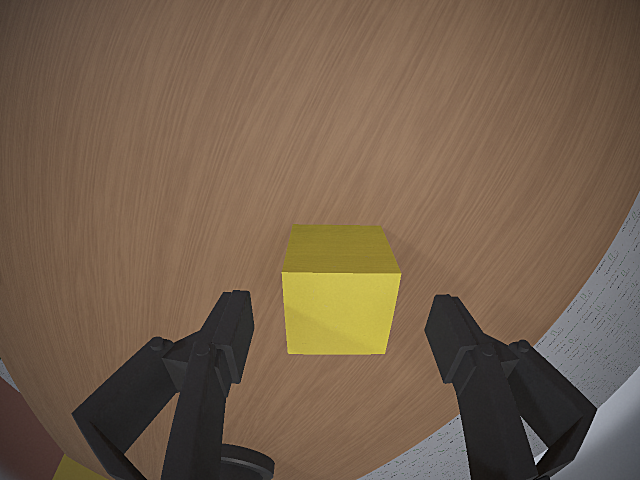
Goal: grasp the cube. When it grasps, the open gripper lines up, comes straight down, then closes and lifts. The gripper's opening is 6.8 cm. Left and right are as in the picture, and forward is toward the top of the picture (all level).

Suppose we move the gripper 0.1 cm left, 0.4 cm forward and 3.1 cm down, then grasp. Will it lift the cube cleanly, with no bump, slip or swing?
Yes.

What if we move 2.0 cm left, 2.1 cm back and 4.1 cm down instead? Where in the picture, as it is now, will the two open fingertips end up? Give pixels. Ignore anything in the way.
(235, 290) and (362, 295)

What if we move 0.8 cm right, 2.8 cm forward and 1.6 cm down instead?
(273, 225) and (447, 231)

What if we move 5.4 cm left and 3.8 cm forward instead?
(107, 219) and (281, 222)

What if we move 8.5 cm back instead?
(275, 420) and (393, 421)

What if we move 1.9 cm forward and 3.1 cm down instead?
(262, 229) and (416, 234)
